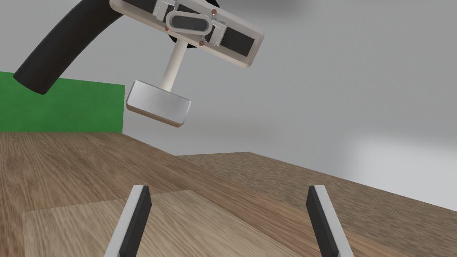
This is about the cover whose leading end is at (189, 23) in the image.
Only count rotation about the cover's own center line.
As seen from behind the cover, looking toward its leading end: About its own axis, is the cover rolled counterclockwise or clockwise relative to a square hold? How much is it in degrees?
Clockwise, 17°
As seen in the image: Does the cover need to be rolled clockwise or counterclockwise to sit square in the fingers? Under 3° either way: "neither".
Clockwise
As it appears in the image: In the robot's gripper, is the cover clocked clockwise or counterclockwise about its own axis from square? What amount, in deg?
Counterclockwise, 17°
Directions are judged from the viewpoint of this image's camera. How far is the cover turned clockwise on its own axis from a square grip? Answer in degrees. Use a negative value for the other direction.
-17
